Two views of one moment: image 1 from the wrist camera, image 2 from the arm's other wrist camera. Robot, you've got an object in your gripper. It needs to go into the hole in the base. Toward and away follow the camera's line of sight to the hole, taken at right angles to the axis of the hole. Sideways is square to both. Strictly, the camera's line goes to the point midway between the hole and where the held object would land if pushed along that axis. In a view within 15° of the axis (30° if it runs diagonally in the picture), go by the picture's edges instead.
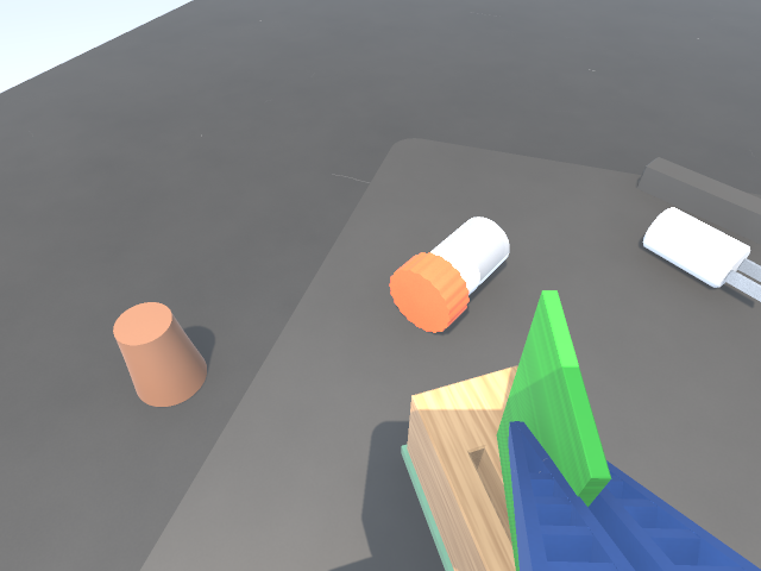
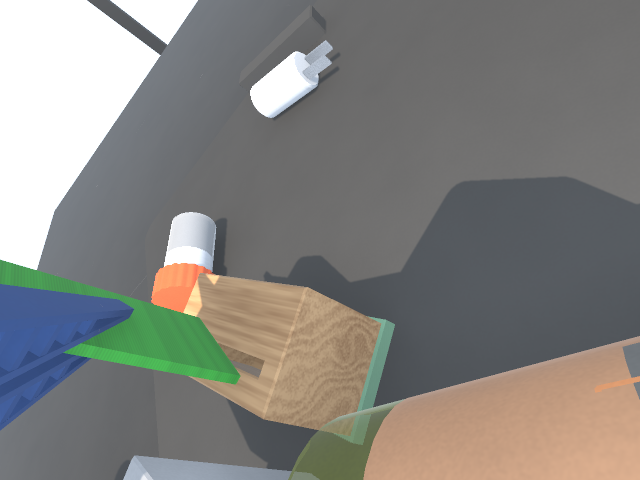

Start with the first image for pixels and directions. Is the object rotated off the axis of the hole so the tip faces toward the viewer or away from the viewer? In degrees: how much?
3° away
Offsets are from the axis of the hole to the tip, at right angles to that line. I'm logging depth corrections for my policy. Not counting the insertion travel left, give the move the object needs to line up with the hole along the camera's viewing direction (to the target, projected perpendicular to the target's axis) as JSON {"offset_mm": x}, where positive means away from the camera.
{"offset_mm": -2.0}
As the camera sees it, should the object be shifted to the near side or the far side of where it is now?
the near side
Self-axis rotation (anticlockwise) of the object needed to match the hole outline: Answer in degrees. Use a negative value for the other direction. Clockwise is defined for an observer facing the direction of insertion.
19
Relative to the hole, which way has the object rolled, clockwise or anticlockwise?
clockwise
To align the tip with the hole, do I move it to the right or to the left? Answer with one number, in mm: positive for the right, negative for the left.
1.1
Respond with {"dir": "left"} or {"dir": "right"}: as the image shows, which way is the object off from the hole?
{"dir": "left"}
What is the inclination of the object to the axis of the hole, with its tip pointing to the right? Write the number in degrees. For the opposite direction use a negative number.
1
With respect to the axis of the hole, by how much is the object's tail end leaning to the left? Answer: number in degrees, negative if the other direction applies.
1
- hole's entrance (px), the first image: x=509, y=514
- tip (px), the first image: x=511, y=500
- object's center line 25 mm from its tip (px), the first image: x=530, y=460
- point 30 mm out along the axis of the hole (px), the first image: x=536, y=463
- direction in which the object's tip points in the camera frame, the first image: [0.04, 0.67, 0.75]
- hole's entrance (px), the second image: x=227, y=354
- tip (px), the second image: x=216, y=347
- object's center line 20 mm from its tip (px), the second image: x=156, y=333
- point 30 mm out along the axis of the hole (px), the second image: x=136, y=327
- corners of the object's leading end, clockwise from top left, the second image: x=200, y=317, x=241, y=375, x=236, y=384, x=196, y=324
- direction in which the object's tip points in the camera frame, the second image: [0.68, 0.36, 0.64]
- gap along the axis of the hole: 3.4 mm
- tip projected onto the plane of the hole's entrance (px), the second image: x=225, y=350
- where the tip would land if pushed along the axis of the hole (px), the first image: x=508, y=505
